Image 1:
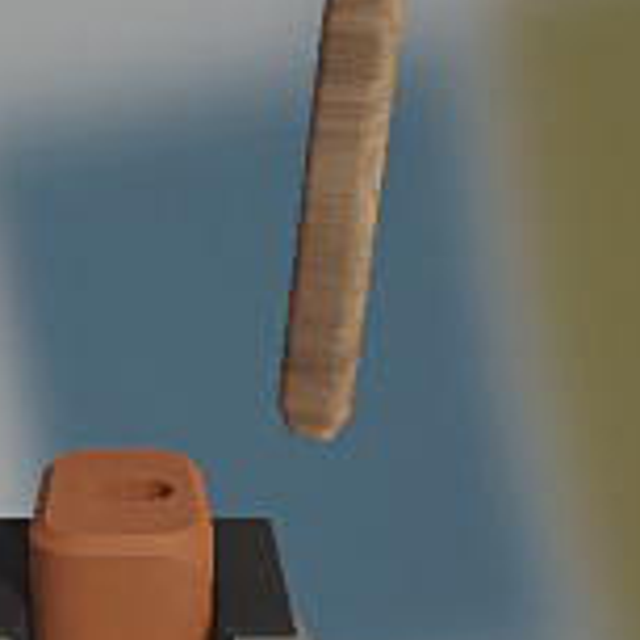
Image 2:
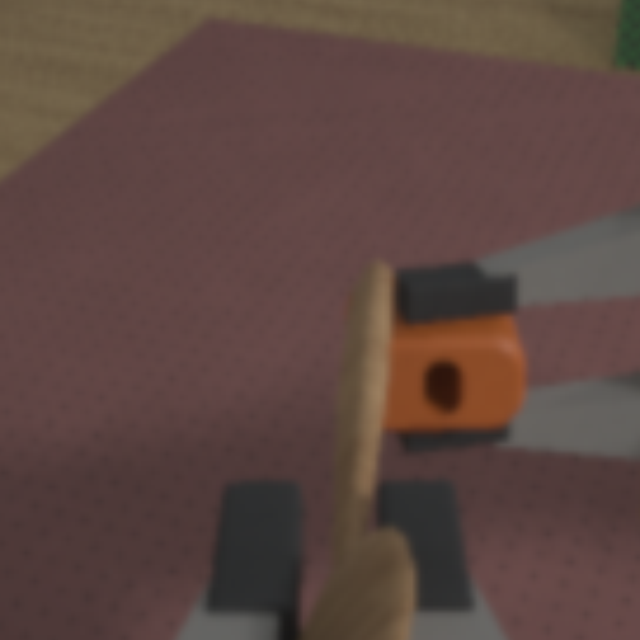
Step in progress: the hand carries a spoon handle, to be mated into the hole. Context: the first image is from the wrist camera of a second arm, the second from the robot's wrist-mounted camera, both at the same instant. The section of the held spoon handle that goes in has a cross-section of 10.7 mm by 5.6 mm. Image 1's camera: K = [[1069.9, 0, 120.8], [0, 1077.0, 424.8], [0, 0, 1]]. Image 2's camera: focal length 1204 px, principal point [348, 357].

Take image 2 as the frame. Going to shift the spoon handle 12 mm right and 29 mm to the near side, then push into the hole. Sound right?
No. That move goes the wrong way. Tilt the spoon handle's tail end 3 deg right and 5 deg to the far side, pivoting on its leading end. Roll it 32 deg counterclockwise, as seen from its tail end. Shift the spoon handle 12 mm right and 29 mm to the far side. Then slide it straight in.
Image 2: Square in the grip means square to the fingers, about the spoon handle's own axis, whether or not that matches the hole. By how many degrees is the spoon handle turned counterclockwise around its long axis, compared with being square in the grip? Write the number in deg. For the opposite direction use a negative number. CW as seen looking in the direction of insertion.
-31
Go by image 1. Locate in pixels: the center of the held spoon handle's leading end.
[309, 435]
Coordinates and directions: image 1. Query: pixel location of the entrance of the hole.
[121, 489]
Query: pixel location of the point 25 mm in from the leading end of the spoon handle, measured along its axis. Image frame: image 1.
[331, 259]
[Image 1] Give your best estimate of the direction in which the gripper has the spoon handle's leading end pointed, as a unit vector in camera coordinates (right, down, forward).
[-0.08, 0.97, 0.22]
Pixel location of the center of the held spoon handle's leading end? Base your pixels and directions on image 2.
[371, 279]
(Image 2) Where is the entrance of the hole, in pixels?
[443, 388]
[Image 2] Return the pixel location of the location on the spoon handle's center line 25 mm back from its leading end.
[368, 321]
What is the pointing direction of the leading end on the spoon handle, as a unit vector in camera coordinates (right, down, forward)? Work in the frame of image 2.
[0.04, -0.37, 0.93]
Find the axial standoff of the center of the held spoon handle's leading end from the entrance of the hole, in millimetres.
3
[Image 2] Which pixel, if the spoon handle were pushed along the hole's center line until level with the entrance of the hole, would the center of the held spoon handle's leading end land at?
[371, 273]
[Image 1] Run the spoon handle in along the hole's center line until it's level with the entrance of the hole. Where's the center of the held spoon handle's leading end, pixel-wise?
[308, 455]
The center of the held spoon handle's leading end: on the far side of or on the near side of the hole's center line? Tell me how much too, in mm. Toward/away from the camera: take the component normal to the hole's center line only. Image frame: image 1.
18 mm to the far side
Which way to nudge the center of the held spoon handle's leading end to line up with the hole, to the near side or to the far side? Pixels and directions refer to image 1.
near side
